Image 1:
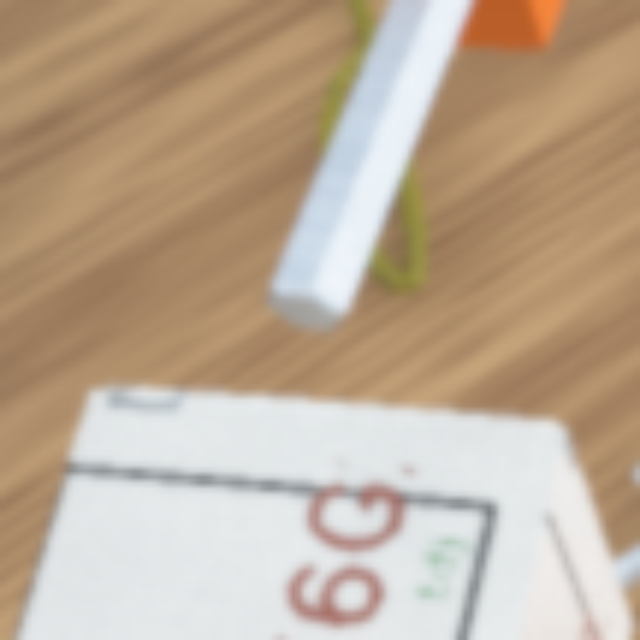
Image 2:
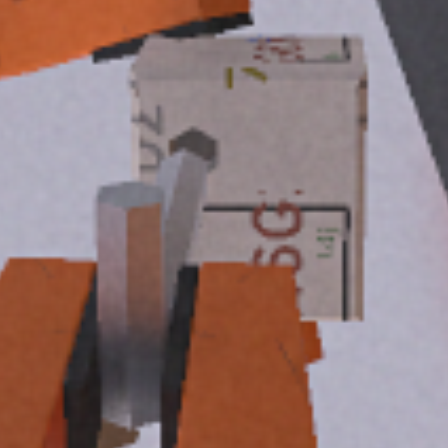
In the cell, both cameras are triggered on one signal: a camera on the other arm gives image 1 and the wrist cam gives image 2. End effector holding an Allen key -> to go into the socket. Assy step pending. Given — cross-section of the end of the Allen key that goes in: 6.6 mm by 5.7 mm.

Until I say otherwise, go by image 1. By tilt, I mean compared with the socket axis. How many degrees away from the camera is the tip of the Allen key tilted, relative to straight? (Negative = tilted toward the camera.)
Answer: 3°

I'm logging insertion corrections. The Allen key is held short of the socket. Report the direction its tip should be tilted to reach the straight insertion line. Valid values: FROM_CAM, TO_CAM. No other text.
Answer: TO_CAM

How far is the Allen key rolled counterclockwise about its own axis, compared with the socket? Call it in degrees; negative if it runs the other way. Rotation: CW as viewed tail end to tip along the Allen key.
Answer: -2
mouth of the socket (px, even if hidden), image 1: (272, 445)
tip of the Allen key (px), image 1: (303, 311)
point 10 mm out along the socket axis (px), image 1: (306, 326)
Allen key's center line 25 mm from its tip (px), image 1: (411, 47)
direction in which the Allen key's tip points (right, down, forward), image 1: [-0.30, 0.91, -0.28]
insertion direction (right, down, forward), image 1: [-0.20, 0.92, -0.32]
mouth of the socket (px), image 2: (193, 153)
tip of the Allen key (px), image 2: (184, 172)
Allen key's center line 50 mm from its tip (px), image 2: (135, 370)
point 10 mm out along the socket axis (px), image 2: (187, 174)
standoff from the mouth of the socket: 11.2 mm
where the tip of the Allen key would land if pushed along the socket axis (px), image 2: (191, 149)
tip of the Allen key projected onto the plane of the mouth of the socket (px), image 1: (265, 442)

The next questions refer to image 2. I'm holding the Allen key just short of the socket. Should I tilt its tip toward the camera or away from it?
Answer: Away from the camera.

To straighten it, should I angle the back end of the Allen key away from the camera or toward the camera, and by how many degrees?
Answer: Toward the camera, 6 degrees
